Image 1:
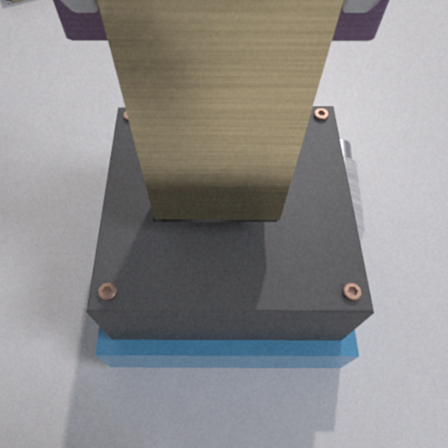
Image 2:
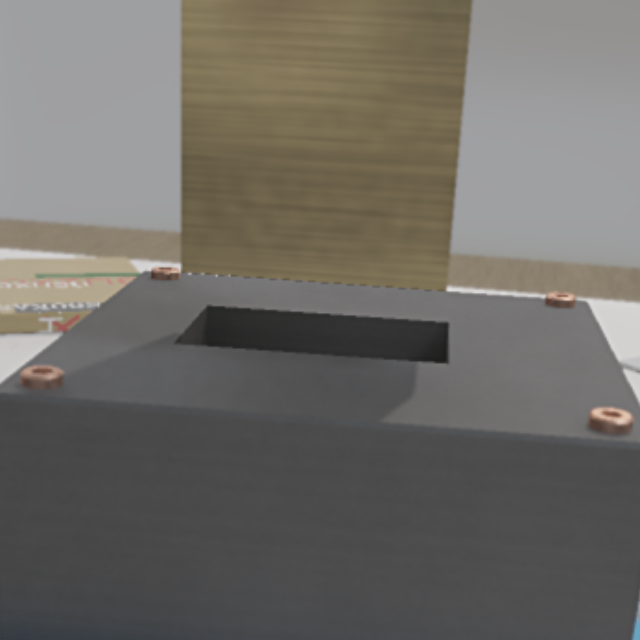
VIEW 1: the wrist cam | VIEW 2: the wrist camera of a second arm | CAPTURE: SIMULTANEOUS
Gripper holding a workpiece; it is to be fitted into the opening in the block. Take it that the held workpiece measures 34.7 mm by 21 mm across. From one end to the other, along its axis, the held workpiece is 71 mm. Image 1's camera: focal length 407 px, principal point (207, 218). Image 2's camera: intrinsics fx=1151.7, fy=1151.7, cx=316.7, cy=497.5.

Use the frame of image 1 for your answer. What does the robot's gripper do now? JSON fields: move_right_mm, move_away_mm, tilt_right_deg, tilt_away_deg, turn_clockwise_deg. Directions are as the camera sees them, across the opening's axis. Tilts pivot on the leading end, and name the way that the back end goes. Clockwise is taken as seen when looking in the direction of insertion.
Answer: {"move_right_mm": -0.7, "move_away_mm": 6.9, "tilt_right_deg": 0, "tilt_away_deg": 0, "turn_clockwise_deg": -1}
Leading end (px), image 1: (217, 187)
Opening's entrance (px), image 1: (215, 188)
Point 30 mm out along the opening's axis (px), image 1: (215, 123)
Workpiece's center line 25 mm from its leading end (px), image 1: (217, 128)
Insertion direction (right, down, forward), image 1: [0.01, 0.49, 0.87]
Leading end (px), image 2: (321, 267)
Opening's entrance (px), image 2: (319, 332)
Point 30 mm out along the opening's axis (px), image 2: (329, 118)
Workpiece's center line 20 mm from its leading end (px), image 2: (328, 114)
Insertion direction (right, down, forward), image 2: [-0.05, 0.92, 0.38]
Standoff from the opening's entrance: 0.0109 m
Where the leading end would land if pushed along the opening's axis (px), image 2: (318, 344)
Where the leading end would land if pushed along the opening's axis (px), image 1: (217, 207)
